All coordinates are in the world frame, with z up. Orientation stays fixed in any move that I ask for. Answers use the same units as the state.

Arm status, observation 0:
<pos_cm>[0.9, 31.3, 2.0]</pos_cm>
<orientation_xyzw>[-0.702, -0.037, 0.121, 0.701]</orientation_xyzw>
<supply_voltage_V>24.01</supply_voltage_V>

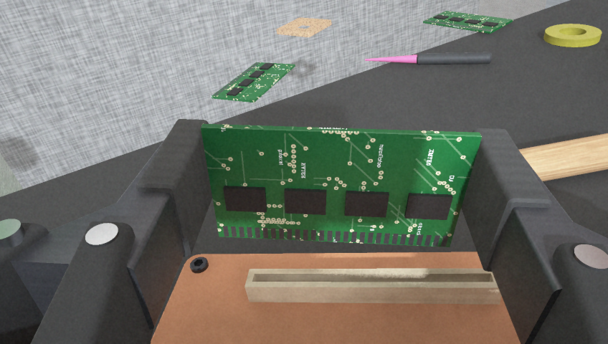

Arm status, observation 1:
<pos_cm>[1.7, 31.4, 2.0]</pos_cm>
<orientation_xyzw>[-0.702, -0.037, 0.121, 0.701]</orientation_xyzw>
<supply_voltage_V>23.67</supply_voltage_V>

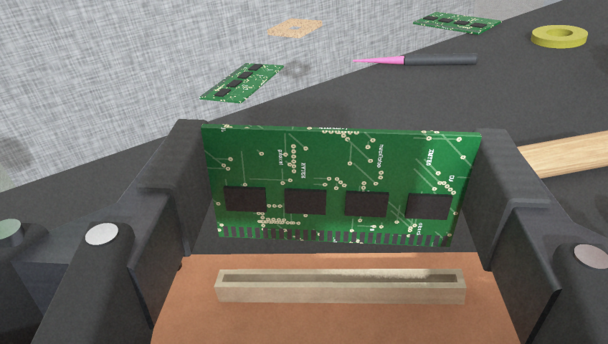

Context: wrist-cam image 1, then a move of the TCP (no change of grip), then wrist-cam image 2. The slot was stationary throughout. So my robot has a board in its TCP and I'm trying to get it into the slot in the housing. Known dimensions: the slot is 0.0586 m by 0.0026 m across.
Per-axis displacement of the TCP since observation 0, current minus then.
[0.8, 0.1, 0.0]

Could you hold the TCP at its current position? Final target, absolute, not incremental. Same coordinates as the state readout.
[1.7, 31.4, 2.0]

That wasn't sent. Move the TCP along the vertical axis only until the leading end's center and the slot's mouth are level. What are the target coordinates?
[1.7, 31.4, 1.3]
